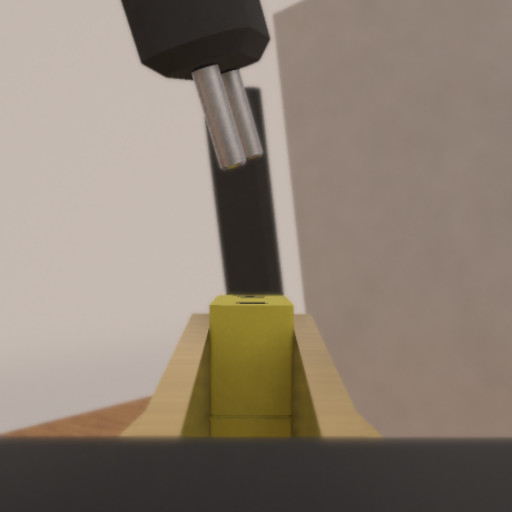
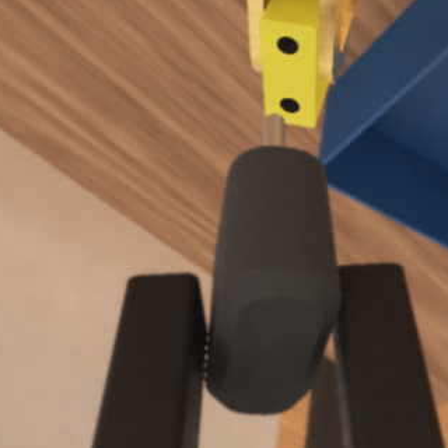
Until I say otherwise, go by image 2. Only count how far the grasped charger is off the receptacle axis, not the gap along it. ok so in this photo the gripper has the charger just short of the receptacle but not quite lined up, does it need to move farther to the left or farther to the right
farther to the left

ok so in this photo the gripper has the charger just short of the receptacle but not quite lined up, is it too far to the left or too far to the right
too far to the right

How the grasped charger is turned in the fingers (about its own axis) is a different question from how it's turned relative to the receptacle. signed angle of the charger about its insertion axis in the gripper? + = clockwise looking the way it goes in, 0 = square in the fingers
+12°

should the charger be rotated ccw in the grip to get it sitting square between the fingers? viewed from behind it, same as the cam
yes

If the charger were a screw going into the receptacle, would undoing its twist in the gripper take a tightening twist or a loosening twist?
It would take a loosening twist of 12 degrees.

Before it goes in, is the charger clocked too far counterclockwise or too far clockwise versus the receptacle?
clockwise

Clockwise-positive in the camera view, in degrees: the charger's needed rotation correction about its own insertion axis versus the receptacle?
-11°

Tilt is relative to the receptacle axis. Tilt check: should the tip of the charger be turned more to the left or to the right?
right

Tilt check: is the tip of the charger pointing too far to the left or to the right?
left

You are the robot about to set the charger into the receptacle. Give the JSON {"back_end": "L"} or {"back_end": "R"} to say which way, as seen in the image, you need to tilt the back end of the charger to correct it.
{"back_end": "L"}

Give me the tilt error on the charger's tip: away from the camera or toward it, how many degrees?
Away from the camera, 14°

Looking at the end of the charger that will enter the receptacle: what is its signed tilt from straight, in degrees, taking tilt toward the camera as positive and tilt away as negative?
-14°

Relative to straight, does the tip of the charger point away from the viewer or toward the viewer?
away

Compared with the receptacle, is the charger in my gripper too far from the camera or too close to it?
It's too far from the camera.

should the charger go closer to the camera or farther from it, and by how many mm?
closer to the camera, 1 mm

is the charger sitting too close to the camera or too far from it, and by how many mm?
too far from the camera, 1 mm
